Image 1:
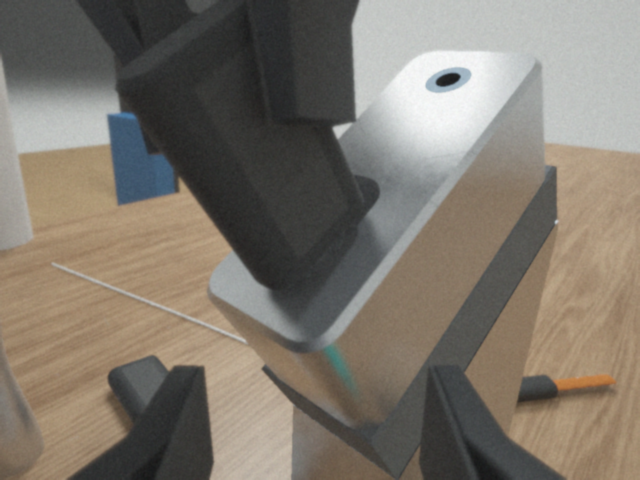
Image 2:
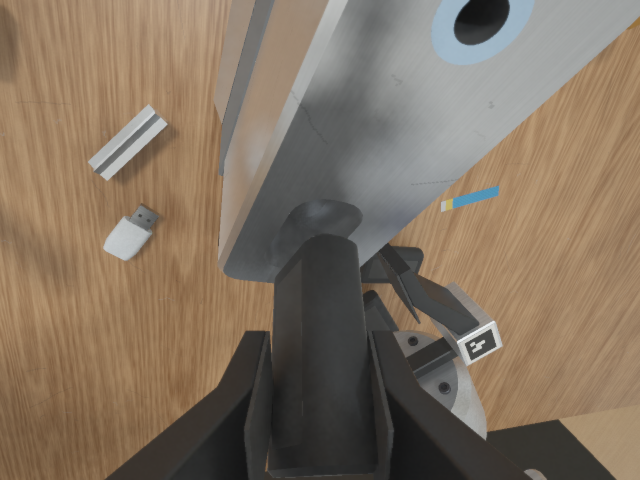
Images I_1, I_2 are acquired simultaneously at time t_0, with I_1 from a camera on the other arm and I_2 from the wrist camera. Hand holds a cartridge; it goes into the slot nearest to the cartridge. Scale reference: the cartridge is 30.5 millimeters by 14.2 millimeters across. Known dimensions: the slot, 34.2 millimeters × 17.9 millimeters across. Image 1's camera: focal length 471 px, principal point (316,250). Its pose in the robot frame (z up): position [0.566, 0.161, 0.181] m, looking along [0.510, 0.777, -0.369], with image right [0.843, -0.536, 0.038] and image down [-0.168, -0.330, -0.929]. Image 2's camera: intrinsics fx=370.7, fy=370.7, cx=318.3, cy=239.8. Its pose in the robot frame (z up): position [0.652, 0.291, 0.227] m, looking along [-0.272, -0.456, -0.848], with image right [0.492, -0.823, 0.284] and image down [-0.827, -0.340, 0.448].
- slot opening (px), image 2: (310,239)

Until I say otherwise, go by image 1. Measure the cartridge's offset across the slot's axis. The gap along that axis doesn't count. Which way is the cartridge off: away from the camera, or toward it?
toward

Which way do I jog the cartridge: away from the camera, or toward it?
away
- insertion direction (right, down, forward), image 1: [0.35, 0.65, 0.68]
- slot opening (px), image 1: (322,223)

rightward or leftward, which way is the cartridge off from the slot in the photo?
leftward

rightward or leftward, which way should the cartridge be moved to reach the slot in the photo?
rightward
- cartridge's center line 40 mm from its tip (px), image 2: (317,426)
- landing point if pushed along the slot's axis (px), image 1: (315,247)
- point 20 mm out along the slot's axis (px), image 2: (315,315)
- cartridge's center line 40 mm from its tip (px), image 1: (219,79)
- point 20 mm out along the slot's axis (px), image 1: (289,157)
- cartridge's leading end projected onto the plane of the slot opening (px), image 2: (312,253)

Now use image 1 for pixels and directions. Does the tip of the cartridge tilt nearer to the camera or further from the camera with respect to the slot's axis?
nearer

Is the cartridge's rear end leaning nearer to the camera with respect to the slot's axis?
no
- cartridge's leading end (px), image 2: (313,261)

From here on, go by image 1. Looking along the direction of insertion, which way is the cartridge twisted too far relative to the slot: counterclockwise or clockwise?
clockwise
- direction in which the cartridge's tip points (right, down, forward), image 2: [-0.03, -0.84, 0.54]
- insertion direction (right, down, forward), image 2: [-0.08, -0.86, 0.51]
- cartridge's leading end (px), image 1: (311,240)

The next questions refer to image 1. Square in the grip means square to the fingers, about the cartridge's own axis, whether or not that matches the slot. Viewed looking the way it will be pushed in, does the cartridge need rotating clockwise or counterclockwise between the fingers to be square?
counterclockwise

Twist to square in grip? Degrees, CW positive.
-26°

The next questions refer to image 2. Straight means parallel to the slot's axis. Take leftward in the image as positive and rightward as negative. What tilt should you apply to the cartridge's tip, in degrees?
3°

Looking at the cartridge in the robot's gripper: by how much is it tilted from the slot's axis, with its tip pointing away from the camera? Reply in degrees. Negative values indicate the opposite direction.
2

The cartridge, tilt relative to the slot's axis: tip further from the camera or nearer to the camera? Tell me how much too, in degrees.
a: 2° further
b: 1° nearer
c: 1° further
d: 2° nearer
a
